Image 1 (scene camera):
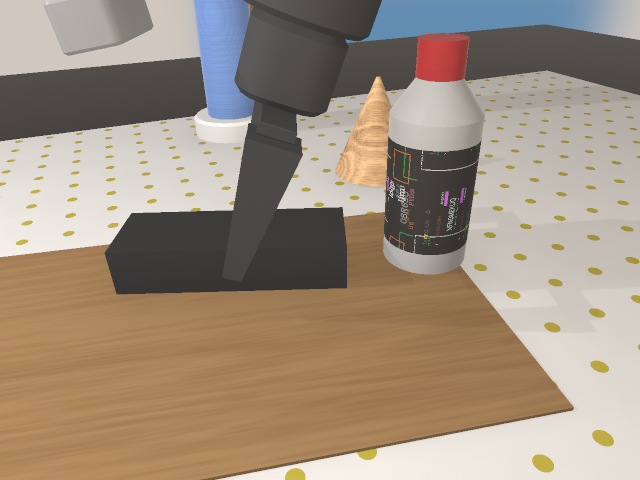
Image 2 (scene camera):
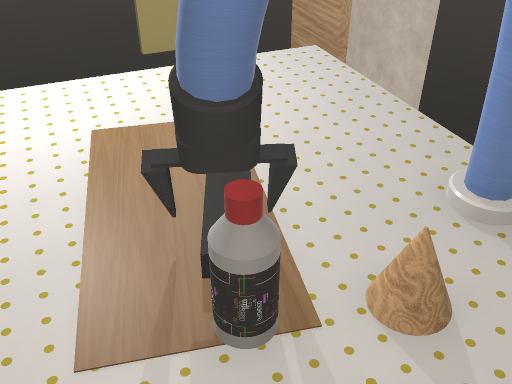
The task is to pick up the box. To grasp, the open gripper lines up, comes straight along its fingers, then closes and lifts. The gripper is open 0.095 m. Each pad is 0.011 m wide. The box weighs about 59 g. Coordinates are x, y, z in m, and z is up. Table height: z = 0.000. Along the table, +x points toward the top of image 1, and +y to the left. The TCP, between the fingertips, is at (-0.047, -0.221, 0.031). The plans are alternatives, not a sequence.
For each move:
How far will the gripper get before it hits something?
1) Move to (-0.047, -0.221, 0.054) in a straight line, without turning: All the way
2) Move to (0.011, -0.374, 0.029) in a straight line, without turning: About 0.046 m
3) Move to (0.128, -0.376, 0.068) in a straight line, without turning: About 0.094 m
